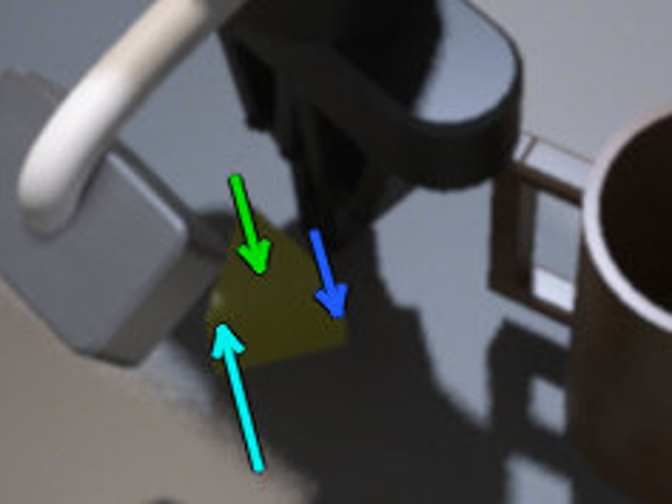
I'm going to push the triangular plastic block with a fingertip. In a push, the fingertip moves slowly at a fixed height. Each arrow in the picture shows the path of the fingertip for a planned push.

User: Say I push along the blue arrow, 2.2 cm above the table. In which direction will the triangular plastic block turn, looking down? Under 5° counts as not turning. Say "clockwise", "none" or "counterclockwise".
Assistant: clockwise
